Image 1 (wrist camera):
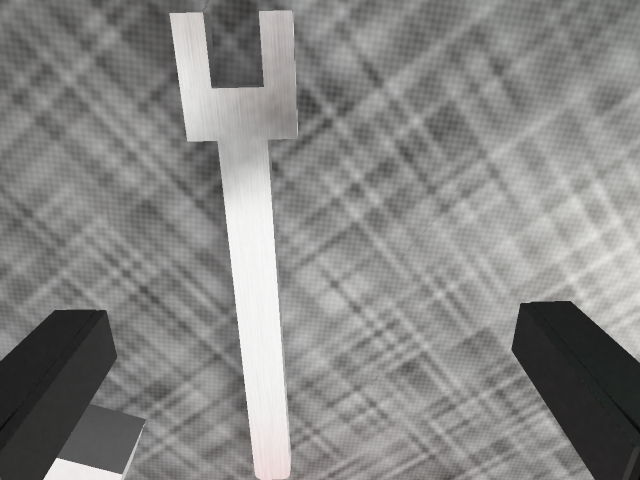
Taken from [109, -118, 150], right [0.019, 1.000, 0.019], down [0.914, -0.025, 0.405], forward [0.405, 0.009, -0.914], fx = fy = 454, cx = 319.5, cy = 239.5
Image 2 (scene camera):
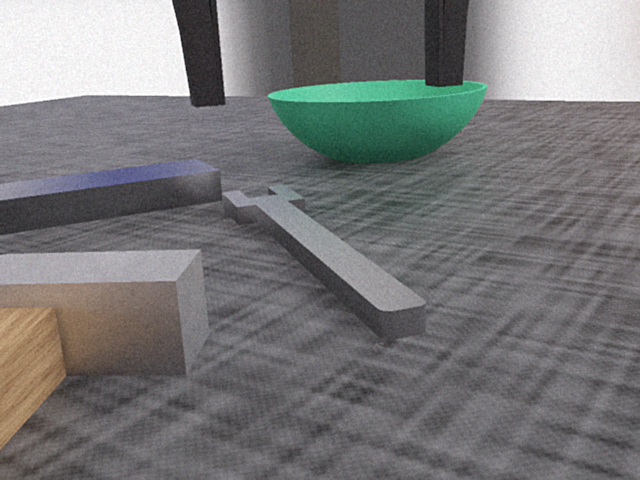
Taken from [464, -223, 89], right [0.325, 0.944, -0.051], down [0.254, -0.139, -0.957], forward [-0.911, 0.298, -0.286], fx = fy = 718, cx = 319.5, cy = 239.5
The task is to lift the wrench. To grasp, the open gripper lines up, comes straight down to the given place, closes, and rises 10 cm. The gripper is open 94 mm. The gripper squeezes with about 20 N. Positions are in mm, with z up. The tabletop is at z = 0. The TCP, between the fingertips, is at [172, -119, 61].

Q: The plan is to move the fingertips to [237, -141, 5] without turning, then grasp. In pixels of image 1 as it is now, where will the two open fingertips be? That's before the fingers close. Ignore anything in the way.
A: [147, 387] and [380, 382]

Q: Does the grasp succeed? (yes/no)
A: yes
